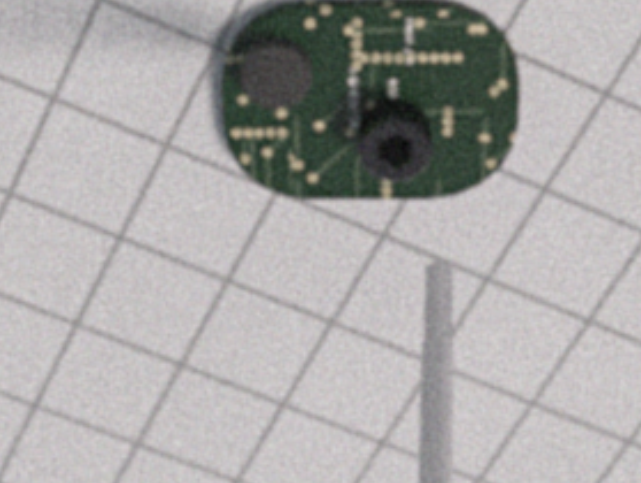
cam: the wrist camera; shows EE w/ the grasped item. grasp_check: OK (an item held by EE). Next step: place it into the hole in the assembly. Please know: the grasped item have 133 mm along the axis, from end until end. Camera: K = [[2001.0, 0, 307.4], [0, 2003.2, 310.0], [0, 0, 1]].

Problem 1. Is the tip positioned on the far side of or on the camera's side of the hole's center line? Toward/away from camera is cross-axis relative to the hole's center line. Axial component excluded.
Camera's side
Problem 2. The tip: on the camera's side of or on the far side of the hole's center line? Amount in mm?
Camera's side, 0.8 mm
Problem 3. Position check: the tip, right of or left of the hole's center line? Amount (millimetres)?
Right, 3.8 mm
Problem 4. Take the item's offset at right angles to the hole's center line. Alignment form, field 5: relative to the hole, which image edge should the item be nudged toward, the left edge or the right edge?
Left edge
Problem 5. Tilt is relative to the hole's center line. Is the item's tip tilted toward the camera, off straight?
Yes.
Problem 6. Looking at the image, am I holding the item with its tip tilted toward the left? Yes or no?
No
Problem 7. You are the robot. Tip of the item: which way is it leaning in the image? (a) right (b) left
a
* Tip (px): (439,269)
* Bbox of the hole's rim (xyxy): [379, 136, 411, 166]
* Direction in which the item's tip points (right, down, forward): [0.06, -0.75, 0.66]
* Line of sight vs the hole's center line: 30°
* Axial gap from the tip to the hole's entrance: 25.4 mm
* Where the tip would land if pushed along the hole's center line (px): (429,143)
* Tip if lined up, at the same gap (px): (401,278)
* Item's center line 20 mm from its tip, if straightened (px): (447,388)
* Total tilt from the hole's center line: 14°
